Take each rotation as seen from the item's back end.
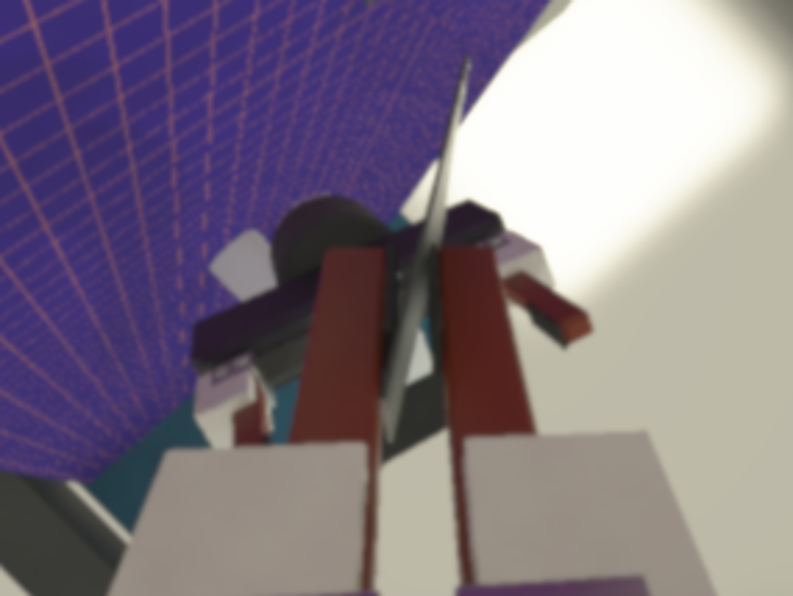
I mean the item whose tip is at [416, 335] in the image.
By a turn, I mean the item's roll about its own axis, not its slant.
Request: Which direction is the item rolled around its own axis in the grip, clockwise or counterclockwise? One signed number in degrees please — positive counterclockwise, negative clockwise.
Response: -14
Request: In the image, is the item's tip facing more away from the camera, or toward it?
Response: away
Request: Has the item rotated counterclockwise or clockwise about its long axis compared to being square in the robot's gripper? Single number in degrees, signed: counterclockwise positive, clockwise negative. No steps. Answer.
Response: -14
